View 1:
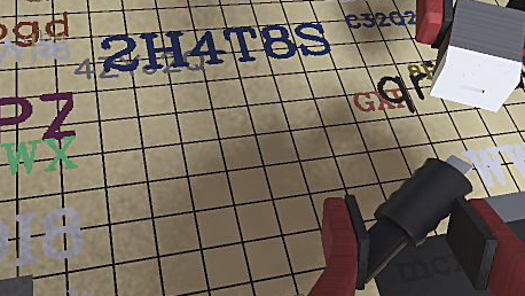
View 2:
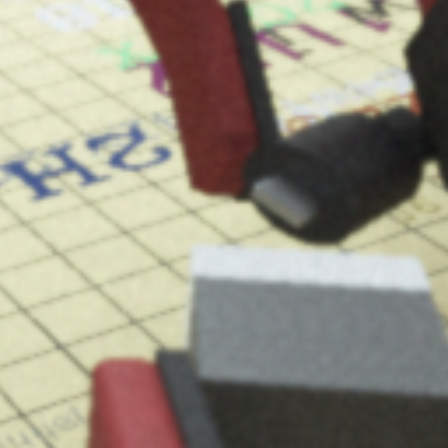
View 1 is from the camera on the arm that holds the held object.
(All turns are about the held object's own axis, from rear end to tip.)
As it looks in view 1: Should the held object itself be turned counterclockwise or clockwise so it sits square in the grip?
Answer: Clockwise

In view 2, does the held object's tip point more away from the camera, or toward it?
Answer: Toward

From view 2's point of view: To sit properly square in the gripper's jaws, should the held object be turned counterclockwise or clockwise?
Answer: Counterclockwise

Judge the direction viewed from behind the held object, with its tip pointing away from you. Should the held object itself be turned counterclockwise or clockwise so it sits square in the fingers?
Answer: Clockwise
